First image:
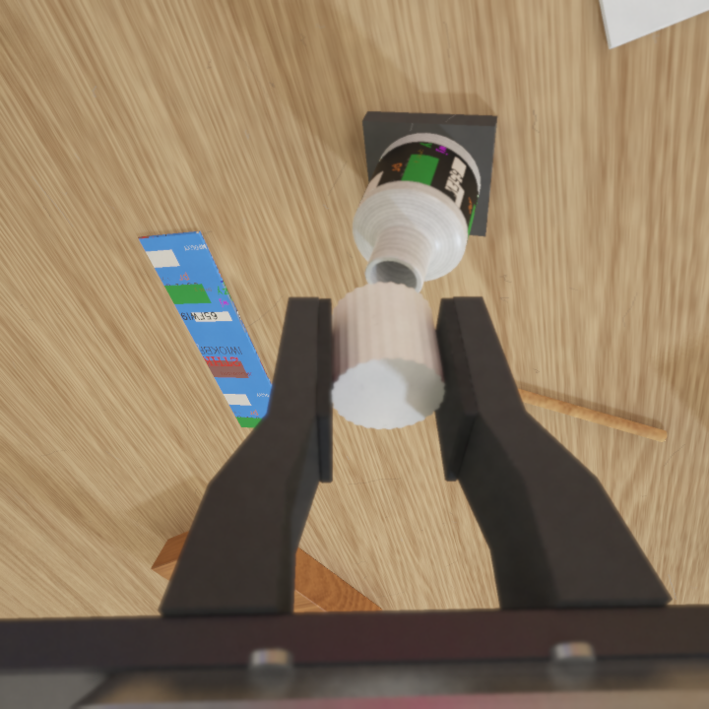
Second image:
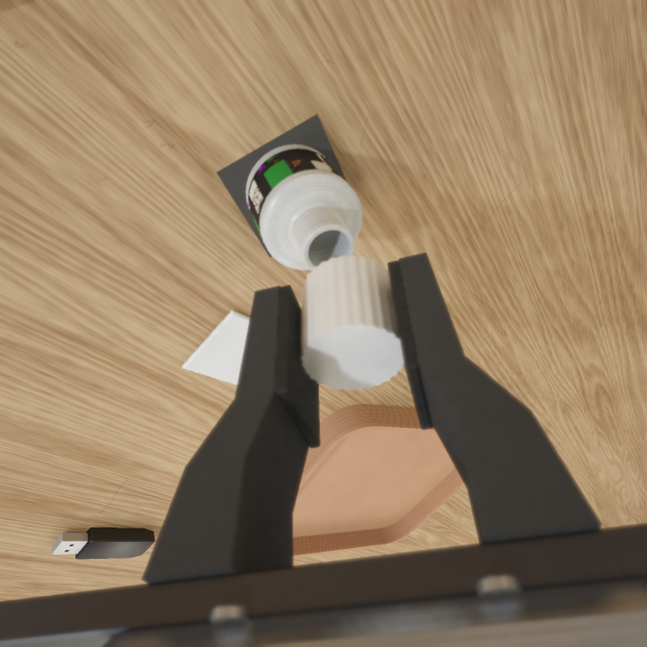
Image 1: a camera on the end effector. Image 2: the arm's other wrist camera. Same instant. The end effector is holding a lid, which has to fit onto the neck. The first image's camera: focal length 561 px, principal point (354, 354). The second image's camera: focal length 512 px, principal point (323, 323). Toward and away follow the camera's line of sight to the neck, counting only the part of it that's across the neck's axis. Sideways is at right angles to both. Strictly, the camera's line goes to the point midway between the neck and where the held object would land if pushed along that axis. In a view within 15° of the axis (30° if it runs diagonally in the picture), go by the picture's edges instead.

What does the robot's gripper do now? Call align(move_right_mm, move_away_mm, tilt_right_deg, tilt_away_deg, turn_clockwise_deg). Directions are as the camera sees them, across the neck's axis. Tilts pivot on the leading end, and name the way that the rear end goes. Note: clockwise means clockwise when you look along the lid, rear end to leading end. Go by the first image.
align(-0.6, 2.5, -16, 8, 0)
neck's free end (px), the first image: (393, 279)
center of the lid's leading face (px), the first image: (381, 321)
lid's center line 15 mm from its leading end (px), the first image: (386, 375)
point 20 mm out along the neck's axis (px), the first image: (370, 344)
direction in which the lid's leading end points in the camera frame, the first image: [-0.03, -0.73, 0.68]
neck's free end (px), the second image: (329, 250)
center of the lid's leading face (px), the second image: (348, 291)
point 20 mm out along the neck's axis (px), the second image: (357, 293)
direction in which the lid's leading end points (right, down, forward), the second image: [-0.03, -0.73, 0.68]
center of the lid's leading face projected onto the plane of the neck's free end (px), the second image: (328, 259)
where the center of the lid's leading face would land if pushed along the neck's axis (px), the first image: (398, 272)
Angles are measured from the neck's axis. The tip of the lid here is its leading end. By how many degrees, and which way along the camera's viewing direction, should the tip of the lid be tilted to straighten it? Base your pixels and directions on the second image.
2° away from the camera
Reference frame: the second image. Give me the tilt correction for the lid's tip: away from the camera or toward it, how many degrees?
Away from the camera, 2°
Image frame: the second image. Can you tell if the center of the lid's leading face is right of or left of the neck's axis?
left
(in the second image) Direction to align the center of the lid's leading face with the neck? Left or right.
right
